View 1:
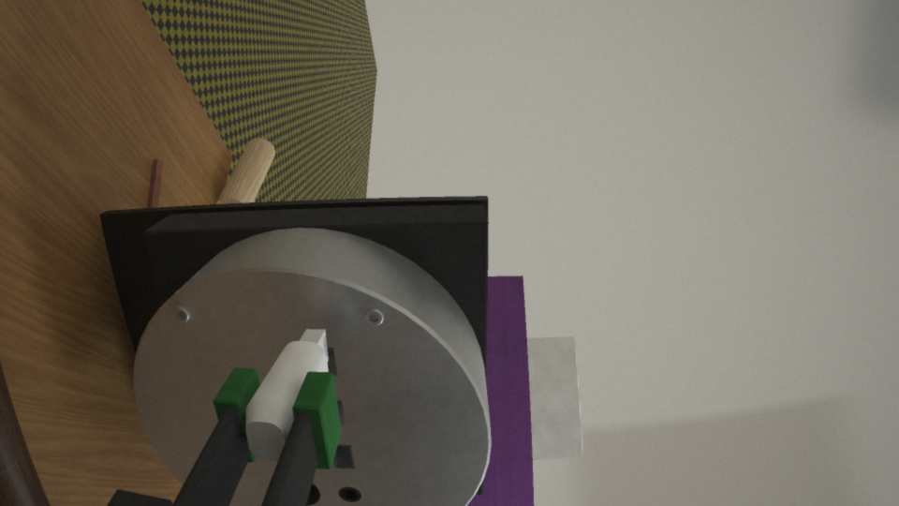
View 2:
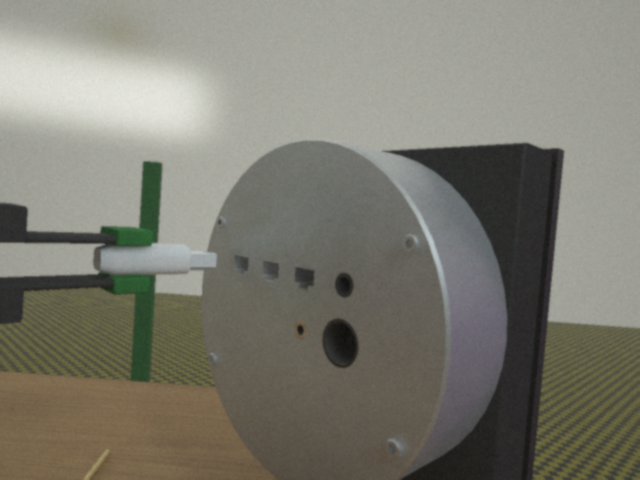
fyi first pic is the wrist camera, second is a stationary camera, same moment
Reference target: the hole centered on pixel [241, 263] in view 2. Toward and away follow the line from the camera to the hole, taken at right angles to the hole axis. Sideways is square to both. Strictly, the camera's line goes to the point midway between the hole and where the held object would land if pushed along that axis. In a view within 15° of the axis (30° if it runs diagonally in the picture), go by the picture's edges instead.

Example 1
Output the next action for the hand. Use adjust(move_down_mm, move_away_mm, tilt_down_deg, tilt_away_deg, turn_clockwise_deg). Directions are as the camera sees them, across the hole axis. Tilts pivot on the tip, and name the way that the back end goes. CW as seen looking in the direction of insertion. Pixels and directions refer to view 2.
adjust(2.5, -13.0, 1, -5, -1)
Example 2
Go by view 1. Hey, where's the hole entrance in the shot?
(326, 361)
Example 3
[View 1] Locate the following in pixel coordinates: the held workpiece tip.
(317, 344)
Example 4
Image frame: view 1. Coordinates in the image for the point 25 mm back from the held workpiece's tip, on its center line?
(298, 380)
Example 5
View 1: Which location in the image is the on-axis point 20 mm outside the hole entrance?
(313, 393)
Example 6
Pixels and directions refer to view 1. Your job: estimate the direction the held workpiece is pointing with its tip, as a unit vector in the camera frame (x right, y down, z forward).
[0.00, -0.27, 0.96]
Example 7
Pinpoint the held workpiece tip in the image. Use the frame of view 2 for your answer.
(211, 258)
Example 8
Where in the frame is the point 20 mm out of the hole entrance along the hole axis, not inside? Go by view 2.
(207, 264)
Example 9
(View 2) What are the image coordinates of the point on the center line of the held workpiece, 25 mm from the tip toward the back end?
(164, 259)
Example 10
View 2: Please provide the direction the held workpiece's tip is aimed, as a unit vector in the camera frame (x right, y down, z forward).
[0.77, 0.03, 0.63]
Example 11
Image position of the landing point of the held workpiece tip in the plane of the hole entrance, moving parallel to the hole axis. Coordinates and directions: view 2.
(226, 258)
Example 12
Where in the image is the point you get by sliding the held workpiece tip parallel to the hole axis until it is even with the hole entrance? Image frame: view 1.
(323, 330)
